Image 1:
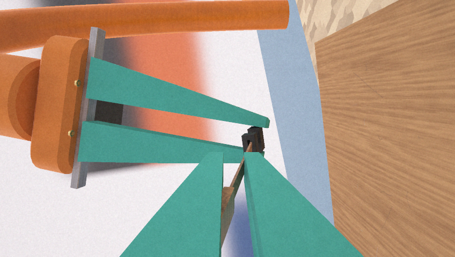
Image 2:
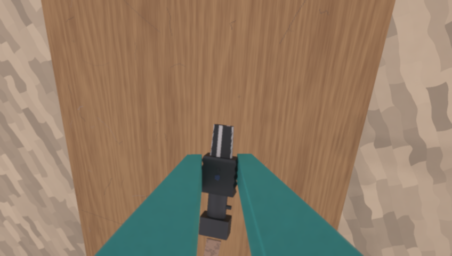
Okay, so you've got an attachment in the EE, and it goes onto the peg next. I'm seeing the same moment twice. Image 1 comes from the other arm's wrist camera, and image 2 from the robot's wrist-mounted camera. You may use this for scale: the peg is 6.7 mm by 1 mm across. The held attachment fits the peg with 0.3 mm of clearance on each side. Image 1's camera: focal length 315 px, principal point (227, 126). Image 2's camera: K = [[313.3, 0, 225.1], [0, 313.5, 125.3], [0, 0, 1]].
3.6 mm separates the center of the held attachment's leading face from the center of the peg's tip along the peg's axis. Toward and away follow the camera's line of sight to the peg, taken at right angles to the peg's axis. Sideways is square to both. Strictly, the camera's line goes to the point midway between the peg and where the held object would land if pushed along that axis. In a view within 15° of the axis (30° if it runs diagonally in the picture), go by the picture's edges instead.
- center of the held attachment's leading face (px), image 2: (214, 233)
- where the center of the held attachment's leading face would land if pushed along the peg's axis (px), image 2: (213, 241)
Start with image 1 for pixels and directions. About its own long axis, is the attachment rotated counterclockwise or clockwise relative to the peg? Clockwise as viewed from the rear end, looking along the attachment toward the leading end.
clockwise
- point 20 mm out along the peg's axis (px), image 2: (221, 199)
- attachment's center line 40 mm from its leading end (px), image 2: (221, 148)
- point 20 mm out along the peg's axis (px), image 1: (255, 138)
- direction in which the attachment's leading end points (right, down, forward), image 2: [-0.08, 0.98, 0.16]
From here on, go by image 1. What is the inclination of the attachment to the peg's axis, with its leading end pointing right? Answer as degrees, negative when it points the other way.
-4
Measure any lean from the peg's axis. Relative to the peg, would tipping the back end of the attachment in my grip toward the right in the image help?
No
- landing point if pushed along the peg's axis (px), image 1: (248, 148)
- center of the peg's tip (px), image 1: (251, 148)
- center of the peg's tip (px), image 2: (214, 239)
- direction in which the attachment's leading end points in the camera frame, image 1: [-0.23, 0.11, -0.97]
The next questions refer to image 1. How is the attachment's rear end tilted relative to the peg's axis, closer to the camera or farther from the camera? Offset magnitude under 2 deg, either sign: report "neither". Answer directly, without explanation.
farther
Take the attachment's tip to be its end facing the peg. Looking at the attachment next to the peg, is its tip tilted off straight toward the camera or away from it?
Its tip is tilted off toward the camera.
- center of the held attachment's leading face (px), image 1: (249, 146)
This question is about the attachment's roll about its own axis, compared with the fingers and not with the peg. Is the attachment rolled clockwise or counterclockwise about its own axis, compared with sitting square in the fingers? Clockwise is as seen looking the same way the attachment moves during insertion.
clockwise
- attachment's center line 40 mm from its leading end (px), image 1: (259, 136)
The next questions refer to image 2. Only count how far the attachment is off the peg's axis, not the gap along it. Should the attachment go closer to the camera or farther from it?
Farther
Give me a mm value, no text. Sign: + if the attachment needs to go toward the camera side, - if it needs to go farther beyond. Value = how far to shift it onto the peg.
-1.3
